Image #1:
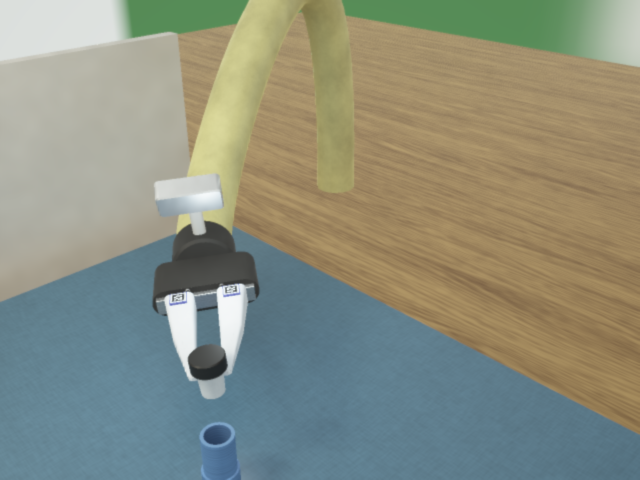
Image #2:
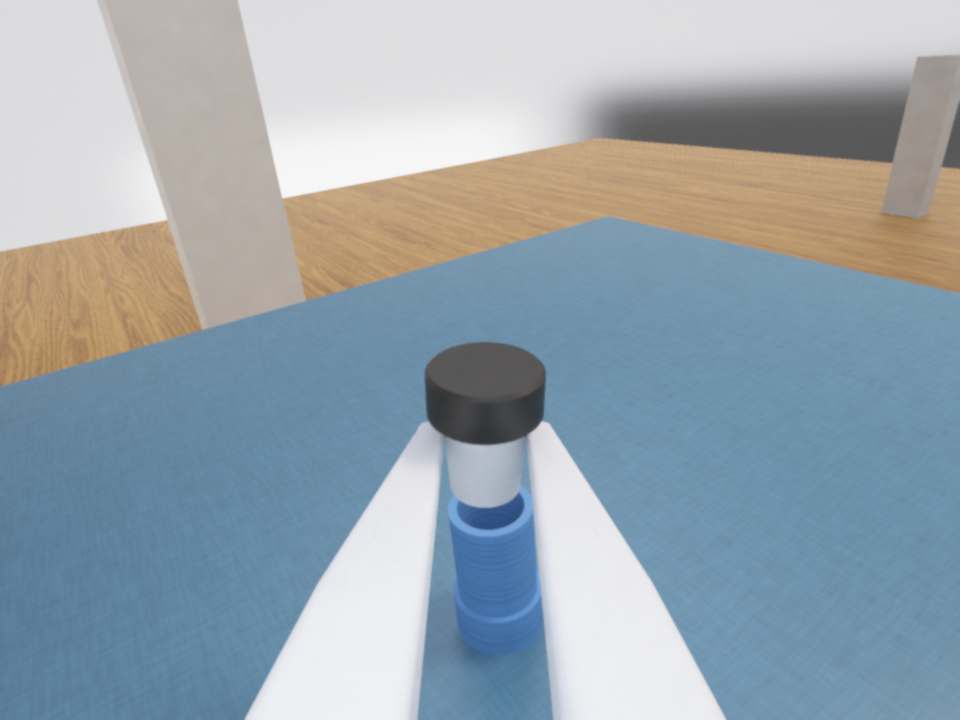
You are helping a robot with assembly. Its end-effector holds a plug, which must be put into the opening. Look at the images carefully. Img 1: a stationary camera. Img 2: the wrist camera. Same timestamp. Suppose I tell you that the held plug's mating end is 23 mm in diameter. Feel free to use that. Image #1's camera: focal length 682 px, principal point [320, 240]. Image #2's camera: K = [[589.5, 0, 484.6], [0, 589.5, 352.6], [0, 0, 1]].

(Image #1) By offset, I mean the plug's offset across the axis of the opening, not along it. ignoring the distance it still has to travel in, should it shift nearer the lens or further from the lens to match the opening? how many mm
nearer the lens, 22.9 mm
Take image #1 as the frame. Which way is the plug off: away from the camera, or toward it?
away
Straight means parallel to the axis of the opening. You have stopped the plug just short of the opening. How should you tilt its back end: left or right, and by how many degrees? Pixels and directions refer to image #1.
Right, 4°
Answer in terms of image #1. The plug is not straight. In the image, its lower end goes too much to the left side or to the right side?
right
